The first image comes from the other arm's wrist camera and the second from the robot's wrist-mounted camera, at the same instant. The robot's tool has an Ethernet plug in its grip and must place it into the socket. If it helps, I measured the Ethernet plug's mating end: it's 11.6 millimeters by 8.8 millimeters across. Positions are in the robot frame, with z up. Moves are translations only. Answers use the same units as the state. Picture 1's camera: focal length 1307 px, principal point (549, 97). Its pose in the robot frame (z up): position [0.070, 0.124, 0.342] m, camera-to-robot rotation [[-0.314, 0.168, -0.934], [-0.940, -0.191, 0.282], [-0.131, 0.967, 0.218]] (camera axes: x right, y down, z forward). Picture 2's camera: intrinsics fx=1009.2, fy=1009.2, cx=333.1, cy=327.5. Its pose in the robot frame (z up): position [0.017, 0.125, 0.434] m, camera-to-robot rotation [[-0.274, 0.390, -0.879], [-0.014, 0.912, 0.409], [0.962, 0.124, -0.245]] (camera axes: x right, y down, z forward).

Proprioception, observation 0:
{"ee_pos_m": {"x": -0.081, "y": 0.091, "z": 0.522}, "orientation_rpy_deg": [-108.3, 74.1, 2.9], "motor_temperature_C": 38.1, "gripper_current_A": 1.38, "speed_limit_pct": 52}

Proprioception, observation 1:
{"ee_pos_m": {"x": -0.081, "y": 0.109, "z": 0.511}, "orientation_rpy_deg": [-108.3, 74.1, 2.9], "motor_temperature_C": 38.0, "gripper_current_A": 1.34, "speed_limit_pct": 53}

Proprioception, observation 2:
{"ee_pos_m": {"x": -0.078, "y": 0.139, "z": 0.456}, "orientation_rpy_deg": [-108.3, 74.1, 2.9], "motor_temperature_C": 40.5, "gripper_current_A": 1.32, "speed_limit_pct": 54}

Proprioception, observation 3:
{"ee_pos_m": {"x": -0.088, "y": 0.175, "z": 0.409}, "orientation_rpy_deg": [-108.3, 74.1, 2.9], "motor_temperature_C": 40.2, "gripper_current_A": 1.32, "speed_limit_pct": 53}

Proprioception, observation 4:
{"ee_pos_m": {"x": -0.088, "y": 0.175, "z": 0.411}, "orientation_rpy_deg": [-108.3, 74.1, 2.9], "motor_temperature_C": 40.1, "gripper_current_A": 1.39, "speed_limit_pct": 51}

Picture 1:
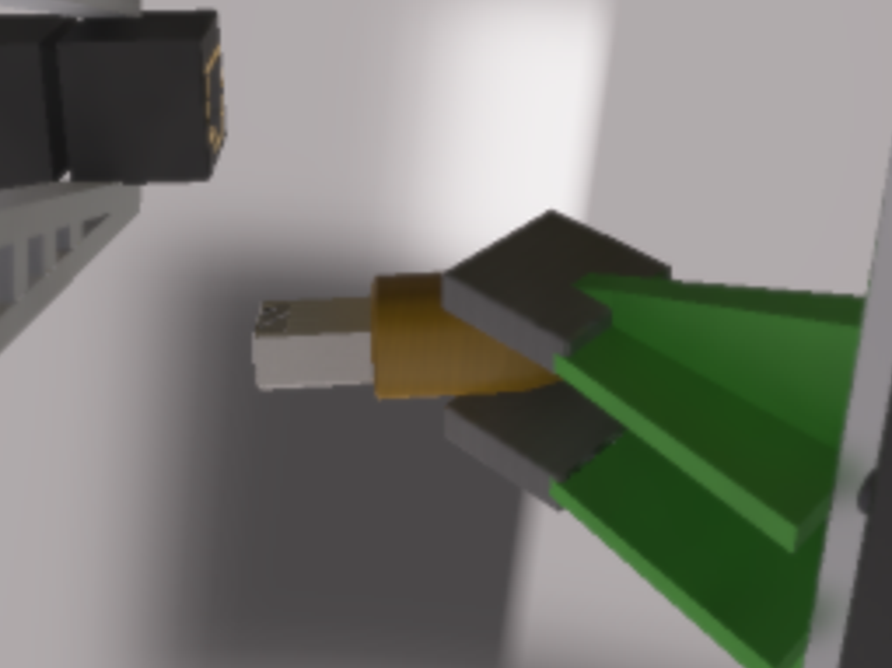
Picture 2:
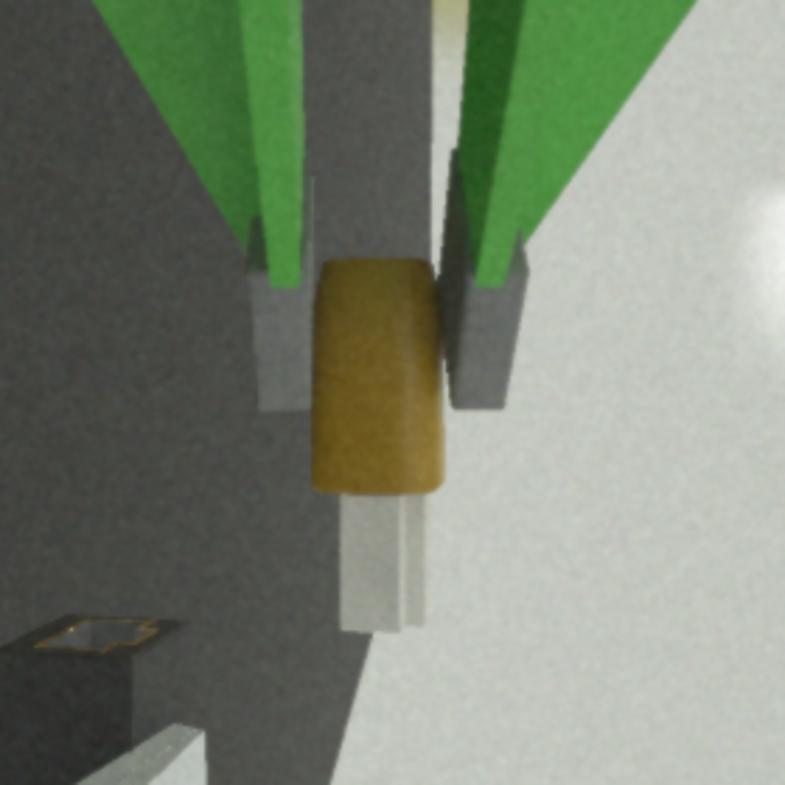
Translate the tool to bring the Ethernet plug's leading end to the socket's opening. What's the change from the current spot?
{"x": 0.005, "y": 0.006, "z": -0.034}
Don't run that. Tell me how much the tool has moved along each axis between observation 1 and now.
{"x": -0.007, "y": 0.066, "z": -0.100}
